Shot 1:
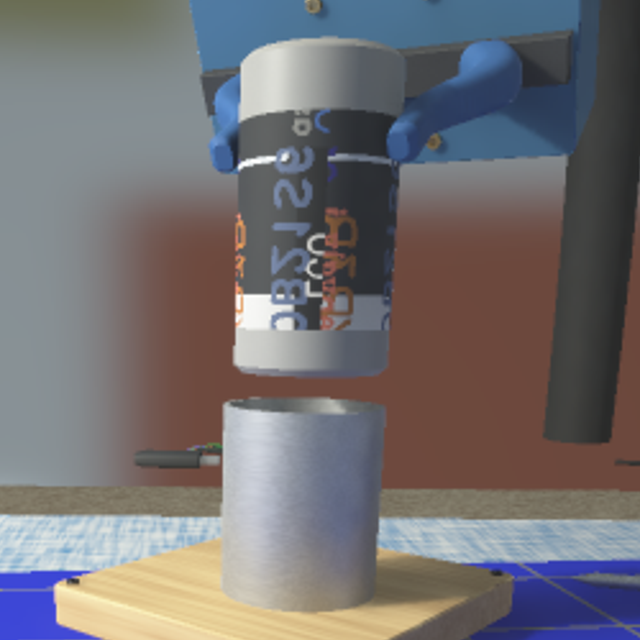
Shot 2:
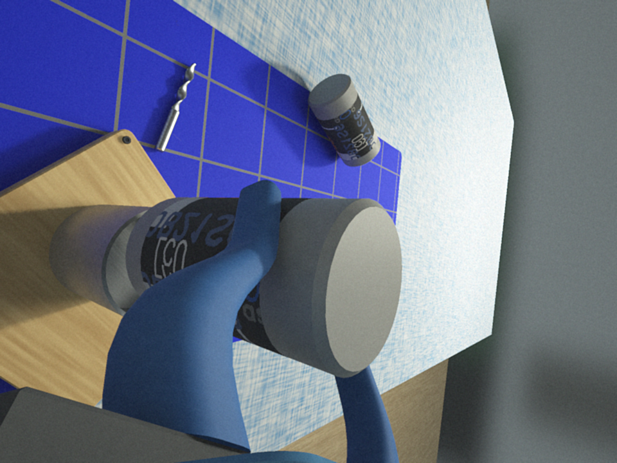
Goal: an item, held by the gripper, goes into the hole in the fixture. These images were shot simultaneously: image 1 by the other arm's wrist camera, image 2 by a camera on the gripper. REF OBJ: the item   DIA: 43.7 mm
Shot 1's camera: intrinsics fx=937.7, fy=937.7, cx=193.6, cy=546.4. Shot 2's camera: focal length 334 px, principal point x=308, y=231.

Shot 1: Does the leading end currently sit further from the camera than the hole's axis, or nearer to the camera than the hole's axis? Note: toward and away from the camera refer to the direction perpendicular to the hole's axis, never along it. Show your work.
Shot 1: leading end at x=310, y=372, hole at x=304, y=405
Shot 2: leading end at x=180, y=252, hole at x=165, y=265
Let g be the gap along the axis, d the offset away from shot 1's camera, and s the offset to the right in shot 1
s ≈ 1.3 mm
In shot 1 it looks 9.4 mm out along the axis: 1.0 g + 0.1 d = 9.4
In shot 2 it looks -6.3 mm across the axis (down is positive): 1.0 d + 0.02 s = -6.3
Solving: g = 10.0 mm, d = -6.3 mm
Answer: nearer
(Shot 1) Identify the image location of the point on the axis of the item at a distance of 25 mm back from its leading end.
x=313, y=282
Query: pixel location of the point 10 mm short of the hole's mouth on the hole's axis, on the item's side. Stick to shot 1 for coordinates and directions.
x=305, y=371
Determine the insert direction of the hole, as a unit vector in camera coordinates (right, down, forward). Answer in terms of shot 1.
[-0.01, 0.97, 0.25]
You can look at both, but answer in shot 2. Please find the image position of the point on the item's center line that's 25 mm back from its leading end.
x=221, y=260
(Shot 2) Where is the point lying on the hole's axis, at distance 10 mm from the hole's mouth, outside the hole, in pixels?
x=178, y=269
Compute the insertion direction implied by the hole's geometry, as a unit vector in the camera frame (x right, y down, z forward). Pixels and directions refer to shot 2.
[-0.80, -0.07, 0.60]
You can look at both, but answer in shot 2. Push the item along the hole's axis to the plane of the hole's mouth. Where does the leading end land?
x=166, y=250
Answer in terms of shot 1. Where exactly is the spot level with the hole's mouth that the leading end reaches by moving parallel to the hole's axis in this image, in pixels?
x=308, y=407
